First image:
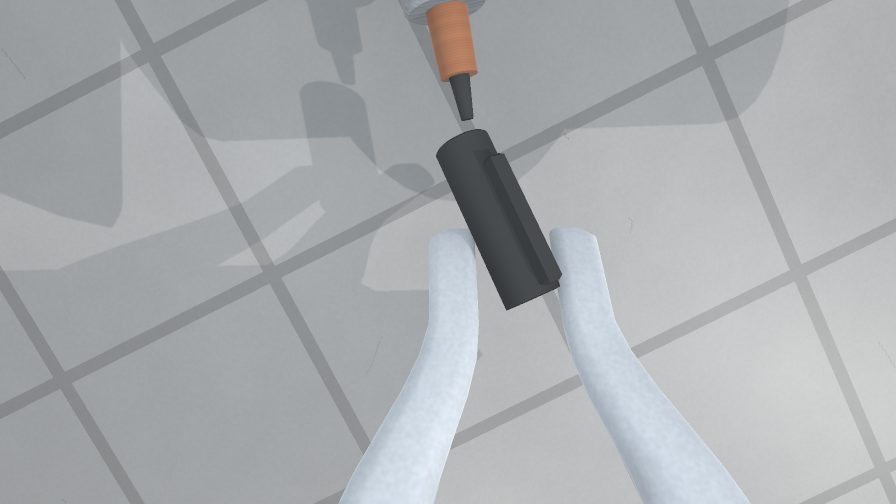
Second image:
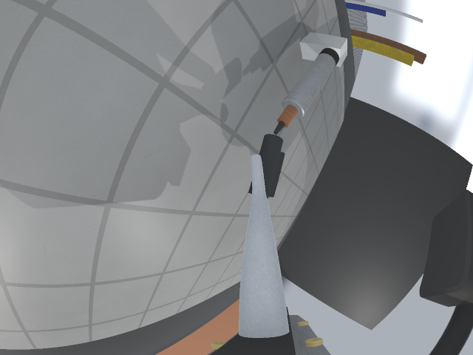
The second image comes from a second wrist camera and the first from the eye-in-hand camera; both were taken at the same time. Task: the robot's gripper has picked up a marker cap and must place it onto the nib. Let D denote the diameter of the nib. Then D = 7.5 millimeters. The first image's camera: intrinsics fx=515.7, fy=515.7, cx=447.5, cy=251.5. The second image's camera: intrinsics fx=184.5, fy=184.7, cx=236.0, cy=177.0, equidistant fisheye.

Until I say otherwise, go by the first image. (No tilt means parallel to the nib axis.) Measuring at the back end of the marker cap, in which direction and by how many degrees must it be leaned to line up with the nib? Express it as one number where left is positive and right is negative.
+13°

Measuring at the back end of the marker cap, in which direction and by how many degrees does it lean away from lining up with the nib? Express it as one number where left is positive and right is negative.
-13°

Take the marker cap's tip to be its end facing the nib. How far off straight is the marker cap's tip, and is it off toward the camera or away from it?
15°, away from the camera

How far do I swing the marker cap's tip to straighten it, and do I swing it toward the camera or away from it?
15°, toward the camera

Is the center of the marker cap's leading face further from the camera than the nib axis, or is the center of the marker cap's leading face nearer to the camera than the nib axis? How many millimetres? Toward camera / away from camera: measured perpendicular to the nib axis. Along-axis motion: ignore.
nearer, 2 mm

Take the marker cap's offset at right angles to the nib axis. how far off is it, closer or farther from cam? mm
closer, 2 mm

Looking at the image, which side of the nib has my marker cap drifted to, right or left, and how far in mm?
Left, 2 mm

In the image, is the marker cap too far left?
Yes
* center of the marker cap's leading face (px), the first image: (461, 143)
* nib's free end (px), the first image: (467, 119)
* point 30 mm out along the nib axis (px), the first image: (499, 281)
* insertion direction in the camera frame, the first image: [-0.20, -0.97, -0.11]
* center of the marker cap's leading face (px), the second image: (273, 138)
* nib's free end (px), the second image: (275, 133)
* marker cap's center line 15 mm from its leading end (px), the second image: (266, 166)
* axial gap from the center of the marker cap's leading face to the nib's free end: 4 mm
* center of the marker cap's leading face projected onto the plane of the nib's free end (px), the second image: (278, 132)
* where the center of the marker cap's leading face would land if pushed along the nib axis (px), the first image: (456, 119)
